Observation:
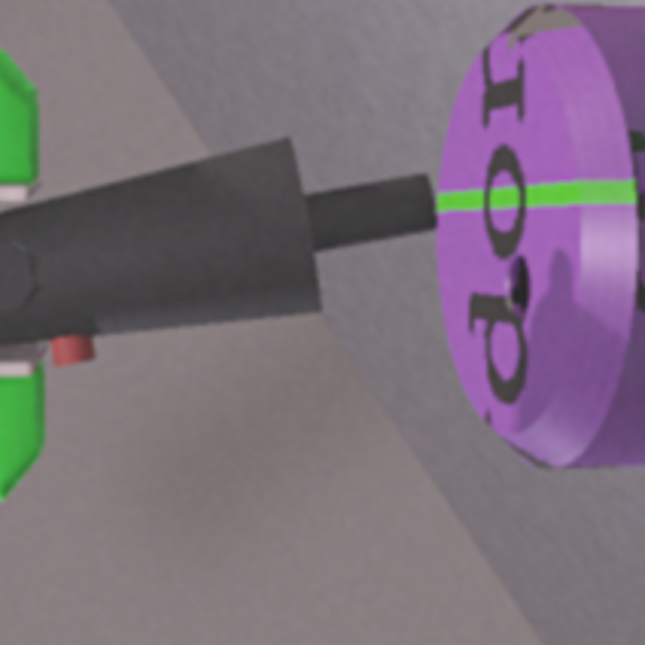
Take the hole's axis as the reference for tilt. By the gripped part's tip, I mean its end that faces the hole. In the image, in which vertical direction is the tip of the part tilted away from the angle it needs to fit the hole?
Up
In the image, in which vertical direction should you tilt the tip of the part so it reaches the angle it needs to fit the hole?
Down
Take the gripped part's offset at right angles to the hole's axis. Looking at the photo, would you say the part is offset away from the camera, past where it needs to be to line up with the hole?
No
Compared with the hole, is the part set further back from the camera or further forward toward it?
Further forward
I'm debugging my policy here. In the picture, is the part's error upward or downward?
Upward
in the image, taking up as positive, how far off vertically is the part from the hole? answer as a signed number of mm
+5 mm
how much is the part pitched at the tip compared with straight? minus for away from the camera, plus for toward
+11°
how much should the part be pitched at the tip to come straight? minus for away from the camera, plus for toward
-11°
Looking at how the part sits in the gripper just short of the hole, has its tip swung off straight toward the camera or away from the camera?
Its tip has swung 11° toward the camera.
